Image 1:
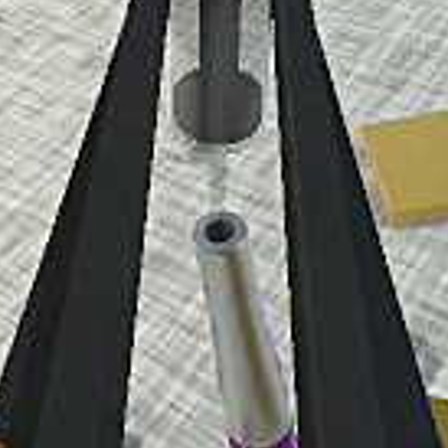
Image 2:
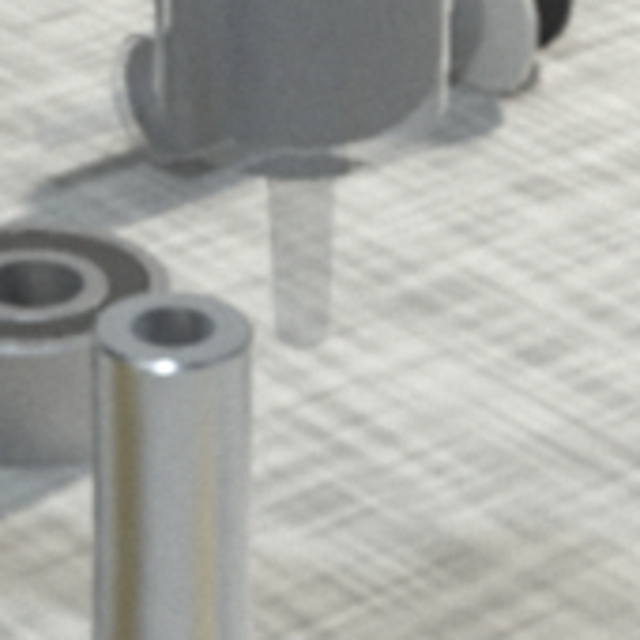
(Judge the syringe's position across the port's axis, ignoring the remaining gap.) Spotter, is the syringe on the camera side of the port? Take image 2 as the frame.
Yes
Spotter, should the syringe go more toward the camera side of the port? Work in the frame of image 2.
No
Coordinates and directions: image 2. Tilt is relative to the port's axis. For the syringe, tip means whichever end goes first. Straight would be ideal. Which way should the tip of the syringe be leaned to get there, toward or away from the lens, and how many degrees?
Toward the lens, 10°
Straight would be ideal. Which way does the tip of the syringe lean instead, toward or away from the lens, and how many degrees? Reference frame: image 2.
Away from the lens, 10°
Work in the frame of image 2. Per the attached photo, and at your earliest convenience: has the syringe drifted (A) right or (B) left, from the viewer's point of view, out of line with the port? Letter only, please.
A
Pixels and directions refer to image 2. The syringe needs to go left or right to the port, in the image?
Left
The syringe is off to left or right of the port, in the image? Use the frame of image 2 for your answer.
Right
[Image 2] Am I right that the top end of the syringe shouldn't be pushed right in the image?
No
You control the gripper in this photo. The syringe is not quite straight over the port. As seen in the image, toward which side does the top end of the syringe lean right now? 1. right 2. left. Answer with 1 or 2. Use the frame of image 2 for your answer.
2
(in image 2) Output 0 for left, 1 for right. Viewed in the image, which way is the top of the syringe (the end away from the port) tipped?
0
